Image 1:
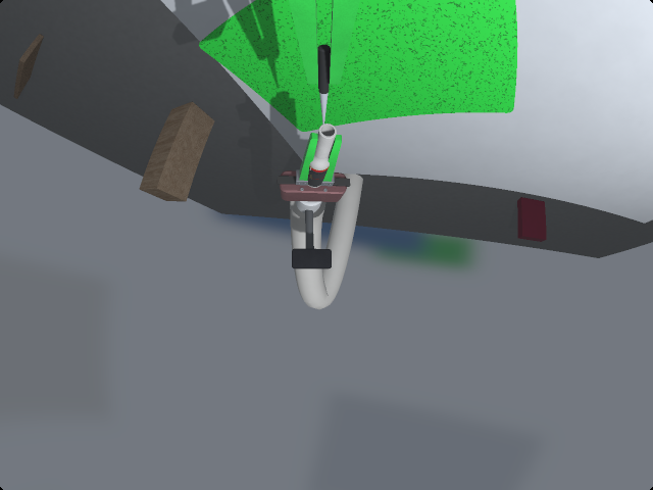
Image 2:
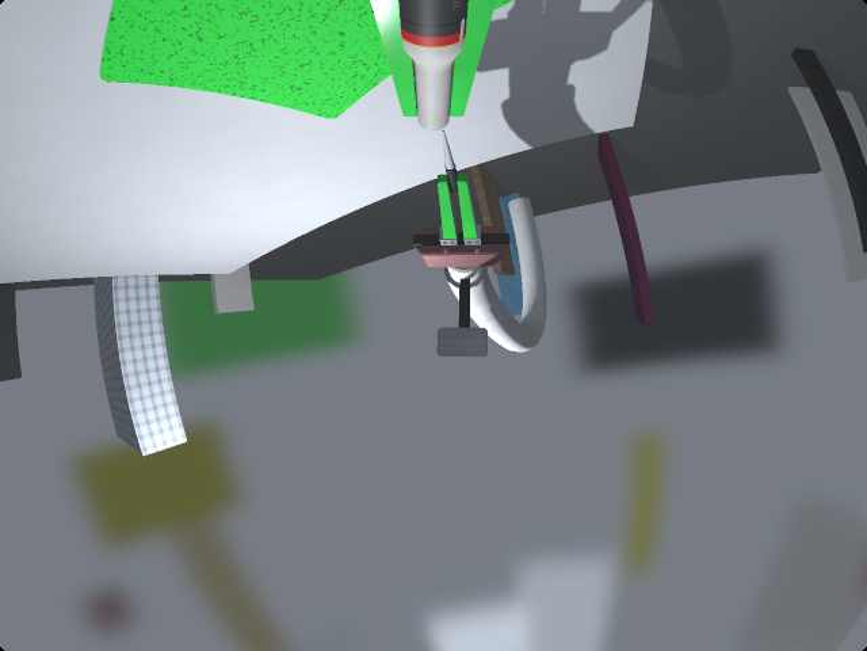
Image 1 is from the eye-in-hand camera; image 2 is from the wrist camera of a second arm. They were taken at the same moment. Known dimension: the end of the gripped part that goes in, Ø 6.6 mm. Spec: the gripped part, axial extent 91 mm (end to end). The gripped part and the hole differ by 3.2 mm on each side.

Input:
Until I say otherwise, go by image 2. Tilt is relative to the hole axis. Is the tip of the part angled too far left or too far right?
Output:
Too far left
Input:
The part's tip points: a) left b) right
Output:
a
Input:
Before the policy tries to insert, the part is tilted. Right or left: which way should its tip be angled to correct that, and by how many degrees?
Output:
Right, 7 degrees
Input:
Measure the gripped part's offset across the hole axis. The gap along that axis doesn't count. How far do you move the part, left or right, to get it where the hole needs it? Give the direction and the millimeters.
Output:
5.7 mm left
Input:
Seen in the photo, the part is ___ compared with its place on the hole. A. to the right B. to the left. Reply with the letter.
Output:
A
